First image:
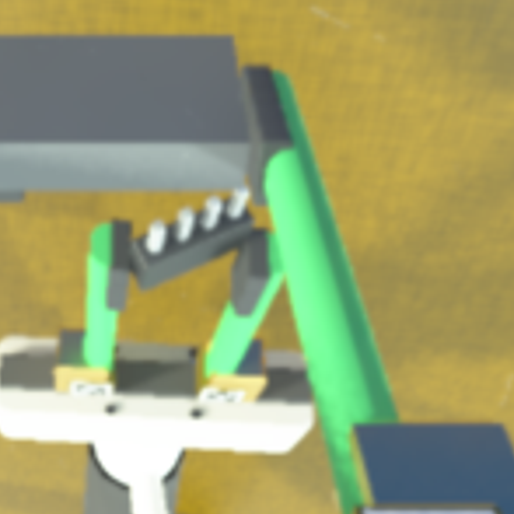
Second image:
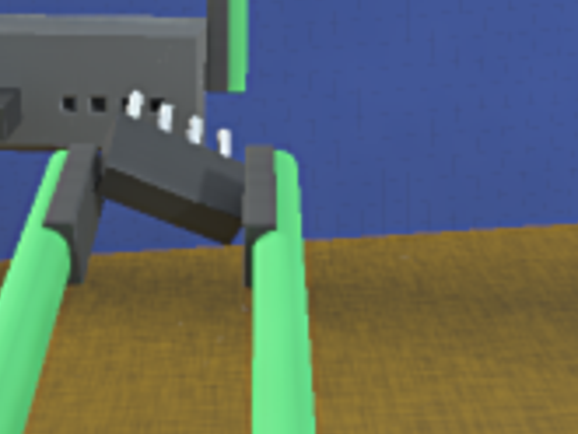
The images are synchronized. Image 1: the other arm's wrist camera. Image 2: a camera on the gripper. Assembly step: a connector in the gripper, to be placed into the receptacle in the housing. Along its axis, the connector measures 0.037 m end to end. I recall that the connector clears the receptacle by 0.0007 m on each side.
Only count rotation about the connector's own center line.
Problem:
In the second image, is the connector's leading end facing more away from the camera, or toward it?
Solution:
away
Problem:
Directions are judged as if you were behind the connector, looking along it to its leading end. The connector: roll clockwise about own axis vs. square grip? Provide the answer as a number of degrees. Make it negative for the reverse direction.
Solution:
27.5
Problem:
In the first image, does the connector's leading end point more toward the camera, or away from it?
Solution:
toward
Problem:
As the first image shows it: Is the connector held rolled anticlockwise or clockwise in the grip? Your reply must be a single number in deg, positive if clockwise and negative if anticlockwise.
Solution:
-27.5
